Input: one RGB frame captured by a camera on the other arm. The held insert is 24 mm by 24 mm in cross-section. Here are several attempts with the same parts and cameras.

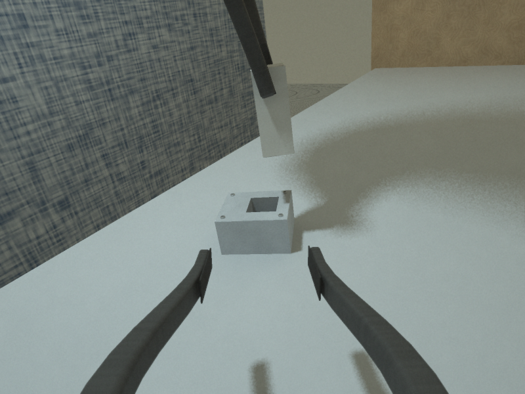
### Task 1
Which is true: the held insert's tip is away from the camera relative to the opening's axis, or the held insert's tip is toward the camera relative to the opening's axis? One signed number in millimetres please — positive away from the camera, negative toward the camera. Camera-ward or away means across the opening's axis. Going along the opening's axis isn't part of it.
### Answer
4

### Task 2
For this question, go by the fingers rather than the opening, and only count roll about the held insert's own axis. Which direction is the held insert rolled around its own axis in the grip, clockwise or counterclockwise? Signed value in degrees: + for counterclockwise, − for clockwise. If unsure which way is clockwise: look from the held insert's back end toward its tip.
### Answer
9

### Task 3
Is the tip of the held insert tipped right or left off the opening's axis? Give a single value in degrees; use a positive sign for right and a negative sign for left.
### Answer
1

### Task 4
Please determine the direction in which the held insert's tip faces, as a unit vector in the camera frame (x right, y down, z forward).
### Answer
[0.13, 0.91, 0.40]

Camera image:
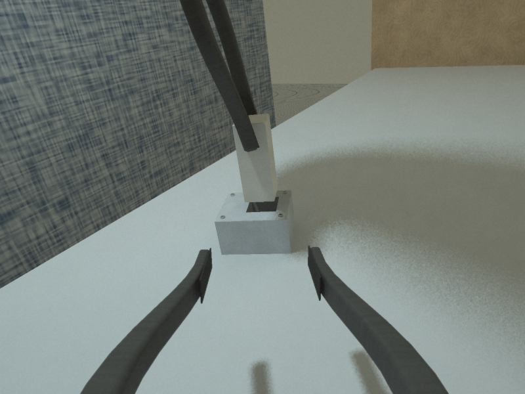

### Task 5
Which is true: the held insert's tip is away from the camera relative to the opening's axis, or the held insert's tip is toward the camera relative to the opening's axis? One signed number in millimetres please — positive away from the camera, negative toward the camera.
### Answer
0

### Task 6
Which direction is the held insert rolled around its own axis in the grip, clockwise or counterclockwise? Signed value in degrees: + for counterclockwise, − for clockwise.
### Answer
0

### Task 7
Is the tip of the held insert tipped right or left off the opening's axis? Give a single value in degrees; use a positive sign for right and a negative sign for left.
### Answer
0

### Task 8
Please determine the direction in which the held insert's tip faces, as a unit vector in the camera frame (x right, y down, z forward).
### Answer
[0.12, 0.88, 0.46]

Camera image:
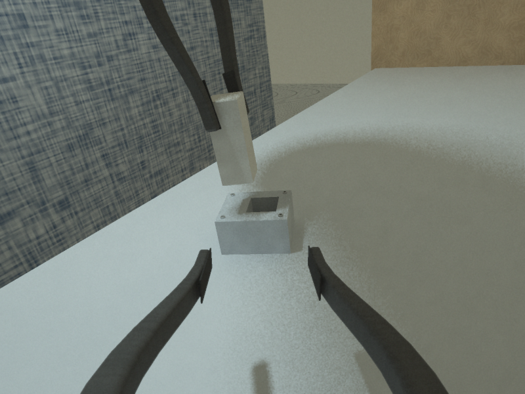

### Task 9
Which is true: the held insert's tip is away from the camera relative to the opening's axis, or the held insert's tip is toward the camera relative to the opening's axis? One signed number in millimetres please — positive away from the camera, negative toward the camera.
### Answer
-3

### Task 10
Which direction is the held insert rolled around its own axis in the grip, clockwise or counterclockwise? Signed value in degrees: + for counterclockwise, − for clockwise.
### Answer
25

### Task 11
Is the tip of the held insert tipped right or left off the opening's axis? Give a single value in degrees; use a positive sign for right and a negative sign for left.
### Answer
2

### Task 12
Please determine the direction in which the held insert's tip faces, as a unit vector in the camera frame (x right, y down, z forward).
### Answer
[0.16, 0.87, 0.46]

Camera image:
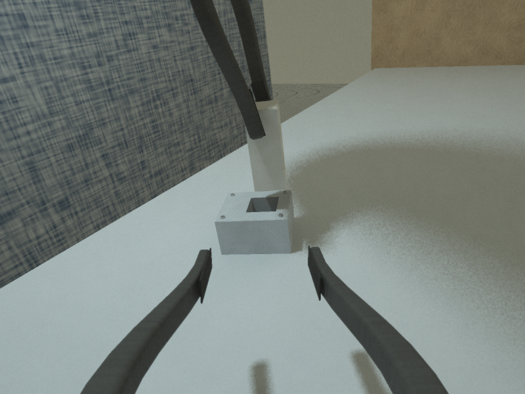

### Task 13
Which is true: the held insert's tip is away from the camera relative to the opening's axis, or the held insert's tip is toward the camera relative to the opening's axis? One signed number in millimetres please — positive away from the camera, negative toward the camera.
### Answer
-2

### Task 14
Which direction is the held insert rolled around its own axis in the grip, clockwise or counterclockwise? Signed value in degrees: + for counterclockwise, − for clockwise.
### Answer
14

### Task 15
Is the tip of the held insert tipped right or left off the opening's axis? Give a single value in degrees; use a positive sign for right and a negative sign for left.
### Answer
0

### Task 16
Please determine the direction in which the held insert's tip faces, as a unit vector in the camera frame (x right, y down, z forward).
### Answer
[0.12, 0.87, 0.47]
